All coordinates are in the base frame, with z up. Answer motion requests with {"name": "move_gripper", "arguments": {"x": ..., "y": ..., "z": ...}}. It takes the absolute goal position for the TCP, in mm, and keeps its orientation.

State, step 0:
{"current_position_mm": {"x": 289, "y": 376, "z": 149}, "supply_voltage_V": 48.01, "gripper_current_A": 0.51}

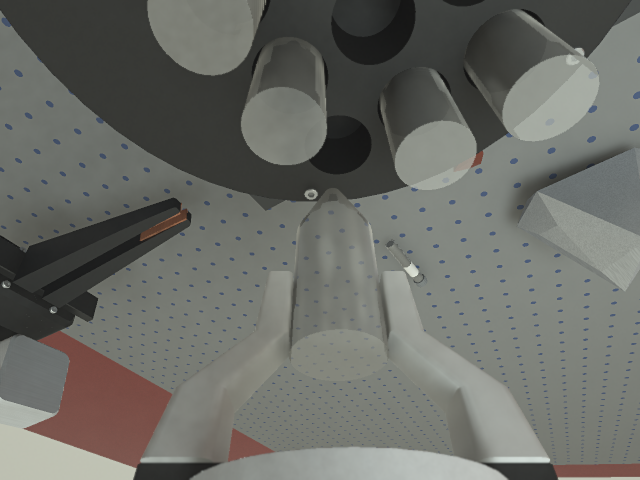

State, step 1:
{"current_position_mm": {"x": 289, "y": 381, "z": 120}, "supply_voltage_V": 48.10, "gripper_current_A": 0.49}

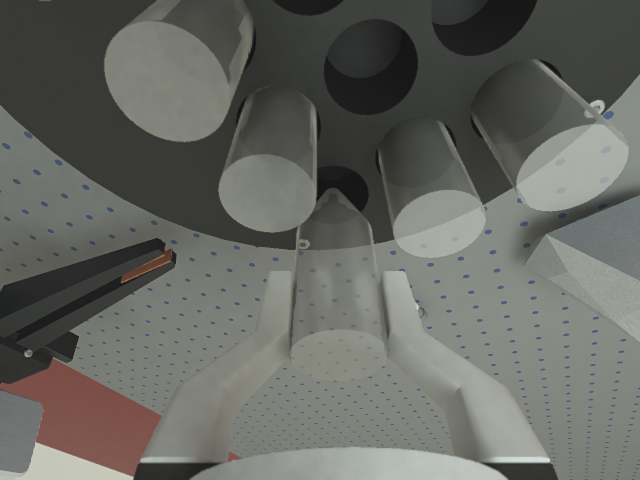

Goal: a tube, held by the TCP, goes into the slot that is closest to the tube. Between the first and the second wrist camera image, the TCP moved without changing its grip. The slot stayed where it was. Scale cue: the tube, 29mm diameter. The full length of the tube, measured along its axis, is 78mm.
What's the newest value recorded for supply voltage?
48.10 V

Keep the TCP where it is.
{"name": "move_gripper", "arguments": {"x": 289, "y": 381, "z": 120}}
